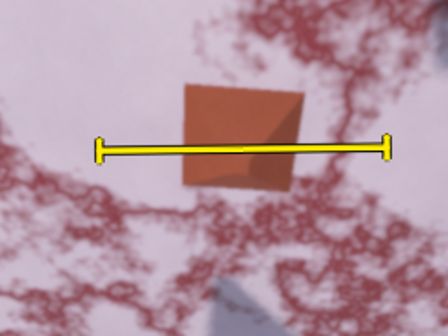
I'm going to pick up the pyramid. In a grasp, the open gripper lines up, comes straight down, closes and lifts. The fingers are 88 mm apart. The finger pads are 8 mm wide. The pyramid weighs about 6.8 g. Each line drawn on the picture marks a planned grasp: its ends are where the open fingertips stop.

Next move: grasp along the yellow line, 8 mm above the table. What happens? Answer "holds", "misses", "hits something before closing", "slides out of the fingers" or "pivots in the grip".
slides out of the fingers
